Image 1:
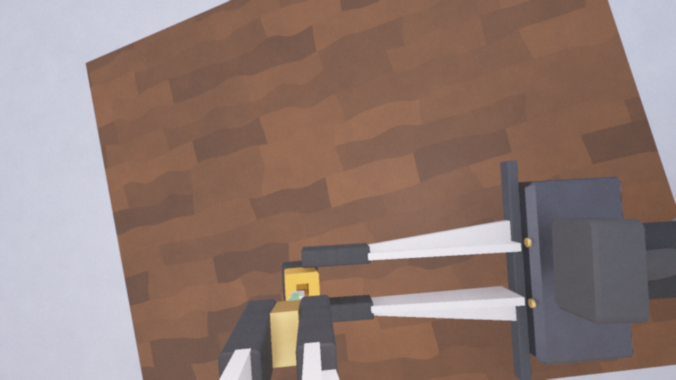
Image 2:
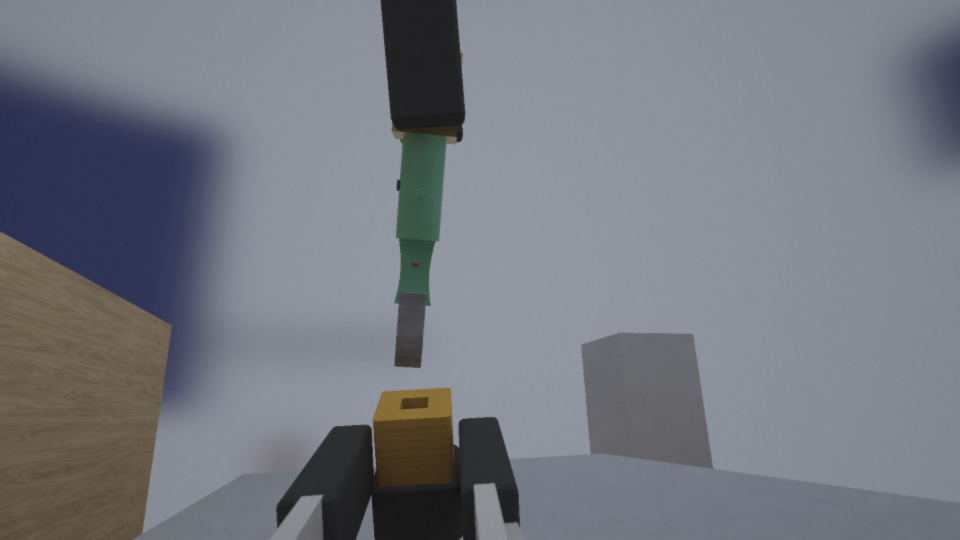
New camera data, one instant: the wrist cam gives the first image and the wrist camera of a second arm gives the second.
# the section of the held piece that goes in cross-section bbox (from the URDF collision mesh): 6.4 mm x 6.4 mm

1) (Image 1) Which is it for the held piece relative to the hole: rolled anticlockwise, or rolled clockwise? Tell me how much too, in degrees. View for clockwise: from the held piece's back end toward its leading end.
Anticlockwise, 1°
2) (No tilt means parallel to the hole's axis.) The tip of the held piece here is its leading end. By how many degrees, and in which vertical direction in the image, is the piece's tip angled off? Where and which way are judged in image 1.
6° down
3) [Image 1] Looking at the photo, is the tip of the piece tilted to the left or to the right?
To the right.
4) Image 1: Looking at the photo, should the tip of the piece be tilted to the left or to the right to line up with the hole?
To the left.
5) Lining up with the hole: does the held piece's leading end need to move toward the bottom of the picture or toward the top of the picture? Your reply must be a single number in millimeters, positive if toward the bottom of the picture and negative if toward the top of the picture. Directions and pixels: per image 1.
-1.4
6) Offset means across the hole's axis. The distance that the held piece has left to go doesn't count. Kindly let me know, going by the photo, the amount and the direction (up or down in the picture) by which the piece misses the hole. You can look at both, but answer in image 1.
Down, 1.4 mm
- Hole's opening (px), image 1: (302, 290)
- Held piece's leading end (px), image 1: (298, 297)
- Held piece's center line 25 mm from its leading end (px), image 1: (295, 306)
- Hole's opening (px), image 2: (414, 403)
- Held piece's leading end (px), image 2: (408, 364)
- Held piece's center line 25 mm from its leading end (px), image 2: (415, 263)
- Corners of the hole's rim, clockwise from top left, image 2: (401, 398), (428, 396), (427, 407), (399, 409)
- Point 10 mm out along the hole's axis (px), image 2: (412, 363)
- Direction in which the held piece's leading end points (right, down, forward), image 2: [-0.08, 1.00, 0.03]
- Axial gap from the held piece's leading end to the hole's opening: 8.9 mm
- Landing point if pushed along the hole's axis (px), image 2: (410, 398)
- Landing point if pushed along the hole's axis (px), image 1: (297, 292)
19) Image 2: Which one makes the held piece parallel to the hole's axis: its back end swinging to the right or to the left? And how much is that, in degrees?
Left, 7°
